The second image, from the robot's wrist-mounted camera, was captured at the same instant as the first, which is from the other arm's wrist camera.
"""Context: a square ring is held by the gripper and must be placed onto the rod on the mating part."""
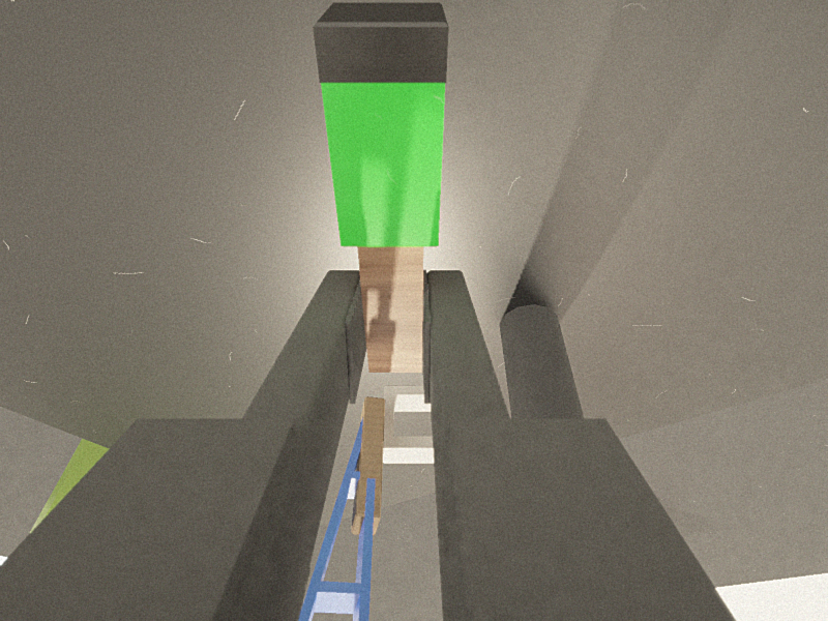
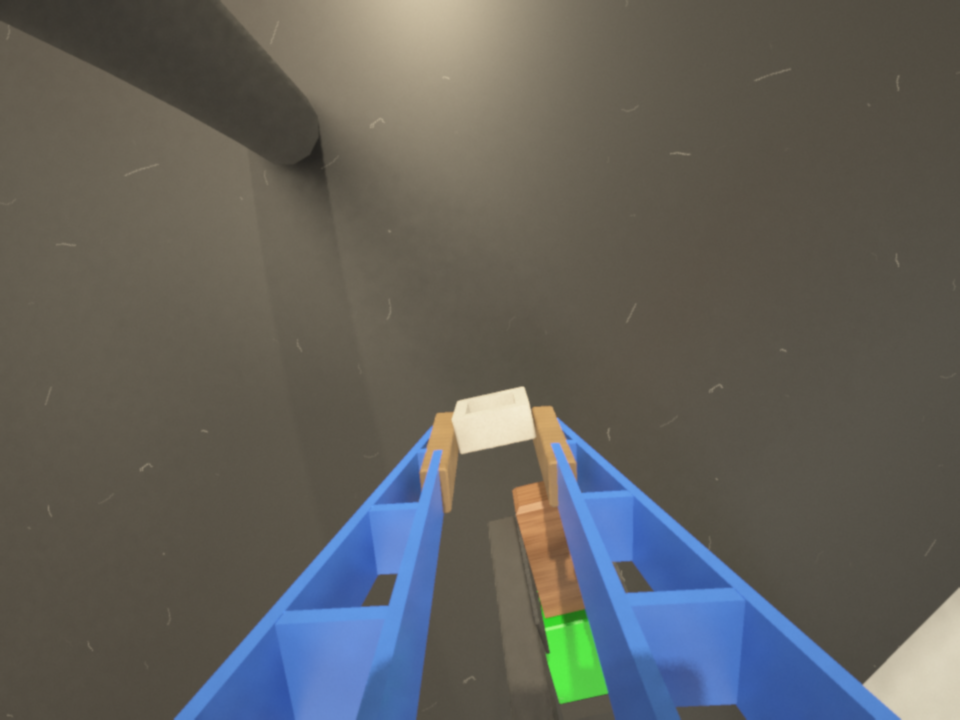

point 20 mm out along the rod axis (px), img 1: [397, 397]
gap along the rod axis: 26.8 mm
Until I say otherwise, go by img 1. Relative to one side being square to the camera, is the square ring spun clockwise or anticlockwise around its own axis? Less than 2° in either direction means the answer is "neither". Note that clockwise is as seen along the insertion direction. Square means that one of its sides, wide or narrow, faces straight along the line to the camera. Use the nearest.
clockwise
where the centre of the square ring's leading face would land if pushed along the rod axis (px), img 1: [417, 362]
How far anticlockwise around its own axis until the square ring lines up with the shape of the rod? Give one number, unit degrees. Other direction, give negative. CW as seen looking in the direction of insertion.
+1
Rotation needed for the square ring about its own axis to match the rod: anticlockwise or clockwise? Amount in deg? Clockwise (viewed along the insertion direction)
anticlockwise, 1°
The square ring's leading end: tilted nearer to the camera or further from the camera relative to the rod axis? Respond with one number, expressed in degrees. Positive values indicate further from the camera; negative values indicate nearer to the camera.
-6
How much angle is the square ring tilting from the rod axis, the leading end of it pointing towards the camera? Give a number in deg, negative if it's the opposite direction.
+6
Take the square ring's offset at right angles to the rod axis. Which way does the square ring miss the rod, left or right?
right
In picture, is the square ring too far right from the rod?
Yes
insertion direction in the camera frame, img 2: [0.26, 0.93, 0.24]
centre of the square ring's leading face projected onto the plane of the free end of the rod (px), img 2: [516, 500]
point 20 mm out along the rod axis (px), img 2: [521, 443]
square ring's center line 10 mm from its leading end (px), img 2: [491, 406]
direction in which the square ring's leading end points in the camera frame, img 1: [0.03, -0.69, -0.73]
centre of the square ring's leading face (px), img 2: [497, 433]
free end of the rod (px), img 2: [534, 492]
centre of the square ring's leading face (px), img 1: [417, 414]
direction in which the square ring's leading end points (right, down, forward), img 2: [0.23, 0.96, 0.15]
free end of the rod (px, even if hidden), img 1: [396, 357]
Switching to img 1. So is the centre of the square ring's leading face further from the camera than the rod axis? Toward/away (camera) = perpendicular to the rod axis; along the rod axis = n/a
no
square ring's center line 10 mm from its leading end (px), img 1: [416, 429]
